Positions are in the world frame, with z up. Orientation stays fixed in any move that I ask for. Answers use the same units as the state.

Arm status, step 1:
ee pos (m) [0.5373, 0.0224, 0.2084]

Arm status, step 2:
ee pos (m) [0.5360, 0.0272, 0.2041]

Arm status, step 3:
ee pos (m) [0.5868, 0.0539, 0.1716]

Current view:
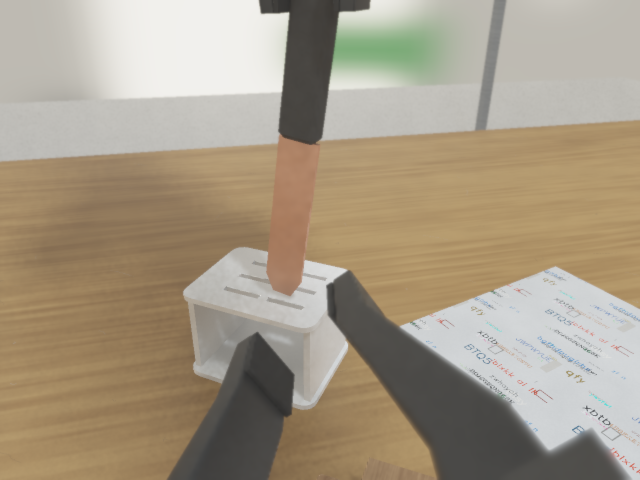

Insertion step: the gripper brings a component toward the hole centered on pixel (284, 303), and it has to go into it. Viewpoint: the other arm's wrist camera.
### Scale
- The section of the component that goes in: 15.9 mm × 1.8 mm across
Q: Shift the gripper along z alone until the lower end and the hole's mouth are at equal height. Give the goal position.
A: [0.5868, 0.0539, 0.1692]

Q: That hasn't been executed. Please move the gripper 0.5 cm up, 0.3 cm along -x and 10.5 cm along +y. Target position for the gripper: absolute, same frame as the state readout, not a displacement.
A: [0.5838, 0.1589, 0.1766]

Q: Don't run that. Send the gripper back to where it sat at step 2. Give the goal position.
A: [0.5360, 0.0272, 0.2041]
